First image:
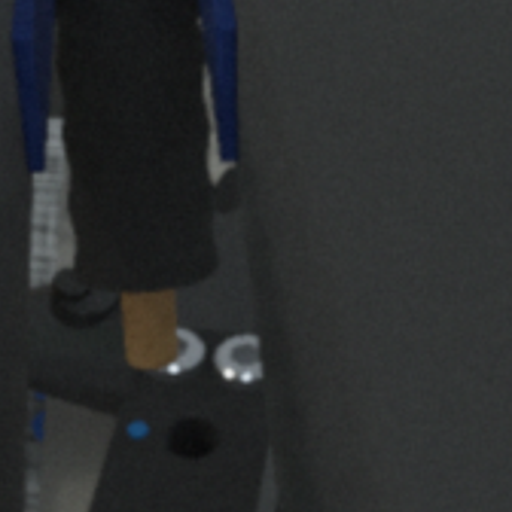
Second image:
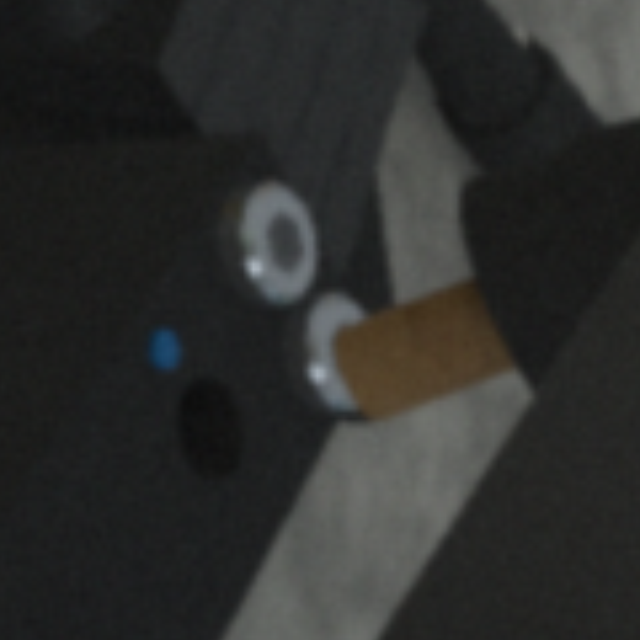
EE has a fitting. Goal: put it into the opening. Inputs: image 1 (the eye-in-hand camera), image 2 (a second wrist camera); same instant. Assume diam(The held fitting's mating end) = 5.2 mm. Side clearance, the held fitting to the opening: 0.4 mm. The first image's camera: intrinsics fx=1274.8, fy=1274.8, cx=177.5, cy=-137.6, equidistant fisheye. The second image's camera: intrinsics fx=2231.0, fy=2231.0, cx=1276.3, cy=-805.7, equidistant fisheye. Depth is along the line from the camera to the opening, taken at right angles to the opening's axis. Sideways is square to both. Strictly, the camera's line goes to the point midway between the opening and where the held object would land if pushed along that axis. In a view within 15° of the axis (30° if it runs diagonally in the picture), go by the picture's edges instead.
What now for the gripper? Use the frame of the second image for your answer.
Swing the fitting's tail end 17.7° down in the image and 12.1° towards the camera, pivoting on its tip. Shift the fitting 2.7 mm down in the image and 2.3 mm away from the camera. Then push it straight in.
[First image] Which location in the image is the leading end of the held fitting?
(152, 359)
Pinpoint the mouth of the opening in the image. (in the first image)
(192, 438)
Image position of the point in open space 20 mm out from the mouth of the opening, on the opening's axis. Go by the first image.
(186, 300)
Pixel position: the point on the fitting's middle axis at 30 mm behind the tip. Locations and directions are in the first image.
(131, 64)
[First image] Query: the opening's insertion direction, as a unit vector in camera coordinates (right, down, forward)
[0.04, 0.92, 0.39]
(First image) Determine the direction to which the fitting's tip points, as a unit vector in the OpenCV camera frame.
[0.06, 1.00, 0.04]
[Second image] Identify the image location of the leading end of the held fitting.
(358, 375)
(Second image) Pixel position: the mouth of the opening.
(211, 429)
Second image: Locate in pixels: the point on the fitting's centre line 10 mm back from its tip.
(530, 308)
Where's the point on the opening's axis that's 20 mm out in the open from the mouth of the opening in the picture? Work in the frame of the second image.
(533, 422)
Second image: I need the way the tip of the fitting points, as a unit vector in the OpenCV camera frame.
[-0.89, 0.39, -0.24]
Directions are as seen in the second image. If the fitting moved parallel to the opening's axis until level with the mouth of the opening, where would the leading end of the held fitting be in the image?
(179, 379)
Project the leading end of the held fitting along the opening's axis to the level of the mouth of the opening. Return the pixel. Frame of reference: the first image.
(158, 433)
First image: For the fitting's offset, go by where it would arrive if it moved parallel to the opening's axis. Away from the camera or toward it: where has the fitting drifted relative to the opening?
Away from it
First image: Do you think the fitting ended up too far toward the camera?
No
